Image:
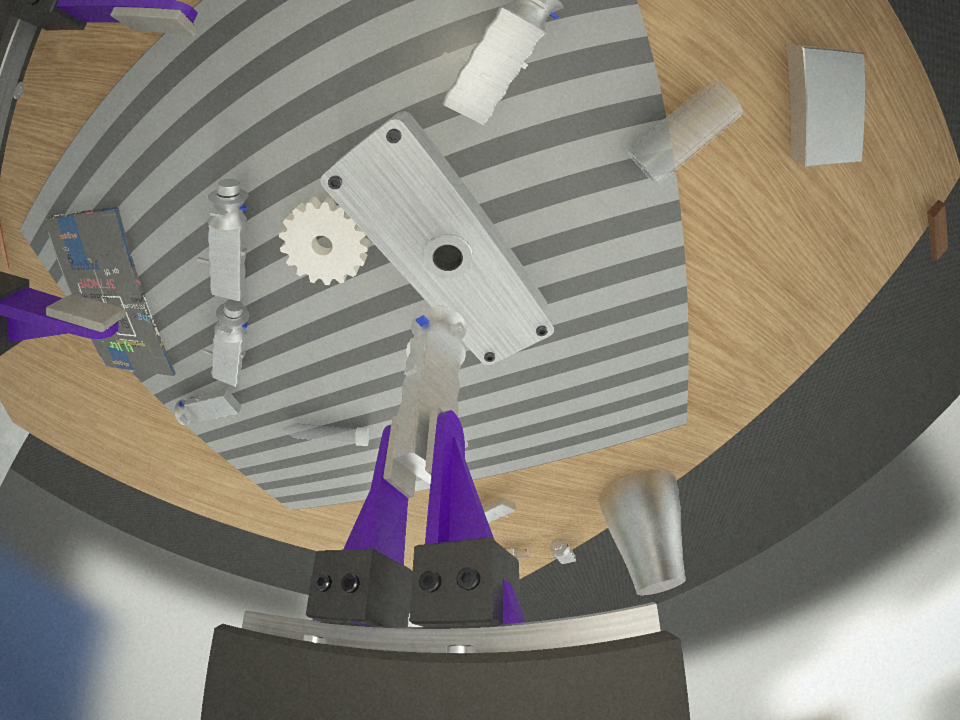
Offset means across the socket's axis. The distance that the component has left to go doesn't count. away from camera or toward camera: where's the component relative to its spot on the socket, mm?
away from camera, 7.7 mm

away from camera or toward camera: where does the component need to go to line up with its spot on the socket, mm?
toward camera, 7.7 mm

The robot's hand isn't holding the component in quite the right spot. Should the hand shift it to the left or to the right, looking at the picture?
It should shift it to the right.

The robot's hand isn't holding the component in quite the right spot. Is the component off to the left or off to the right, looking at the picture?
It's off to the left.

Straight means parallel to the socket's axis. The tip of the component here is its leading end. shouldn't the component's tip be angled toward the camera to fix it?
no
